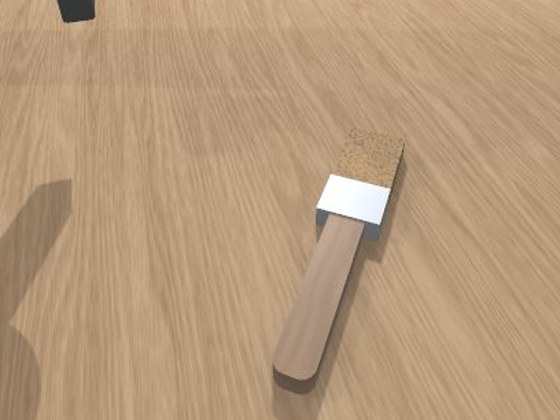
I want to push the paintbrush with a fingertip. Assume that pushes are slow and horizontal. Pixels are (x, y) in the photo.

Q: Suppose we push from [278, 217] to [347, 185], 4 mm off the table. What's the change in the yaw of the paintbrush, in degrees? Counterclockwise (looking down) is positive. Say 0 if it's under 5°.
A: -15
